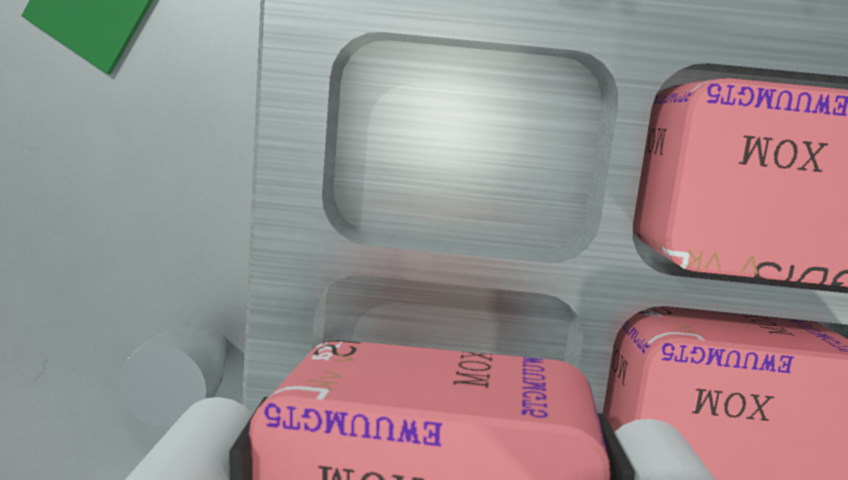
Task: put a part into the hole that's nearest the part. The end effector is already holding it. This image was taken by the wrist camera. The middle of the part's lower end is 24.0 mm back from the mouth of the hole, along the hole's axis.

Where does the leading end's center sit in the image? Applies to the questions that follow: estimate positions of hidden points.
[441, 443]
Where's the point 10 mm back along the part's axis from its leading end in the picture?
[432, 475]
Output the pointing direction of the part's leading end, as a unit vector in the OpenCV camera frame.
[0.16, -0.19, 0.97]
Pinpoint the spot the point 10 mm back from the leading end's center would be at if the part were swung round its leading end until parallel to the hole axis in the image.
[440, 475]
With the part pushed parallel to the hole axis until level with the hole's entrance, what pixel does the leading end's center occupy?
[441, 385]
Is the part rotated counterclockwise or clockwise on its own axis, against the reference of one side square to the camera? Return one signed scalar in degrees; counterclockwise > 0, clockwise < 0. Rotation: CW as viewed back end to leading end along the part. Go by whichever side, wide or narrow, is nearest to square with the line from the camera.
11
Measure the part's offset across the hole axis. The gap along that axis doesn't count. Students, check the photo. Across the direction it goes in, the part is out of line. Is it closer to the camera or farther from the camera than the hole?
Farther
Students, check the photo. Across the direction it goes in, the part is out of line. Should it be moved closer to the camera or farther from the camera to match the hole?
Closer
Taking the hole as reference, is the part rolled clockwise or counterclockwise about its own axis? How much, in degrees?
Counterclockwise, 3°
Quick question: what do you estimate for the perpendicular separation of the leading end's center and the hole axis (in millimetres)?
1.3 mm
